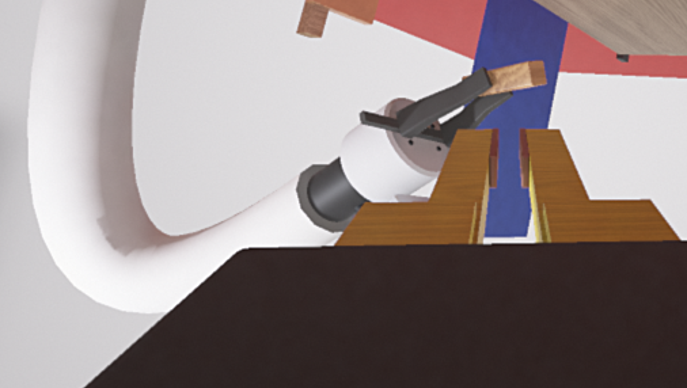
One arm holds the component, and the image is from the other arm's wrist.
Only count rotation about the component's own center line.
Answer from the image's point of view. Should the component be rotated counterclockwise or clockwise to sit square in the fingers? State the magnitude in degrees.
clockwise, 19 degrees

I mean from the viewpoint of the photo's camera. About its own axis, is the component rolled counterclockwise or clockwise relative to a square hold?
counterclockwise

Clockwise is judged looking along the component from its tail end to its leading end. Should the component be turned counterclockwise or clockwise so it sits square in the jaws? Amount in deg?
counterclockwise, 19 degrees
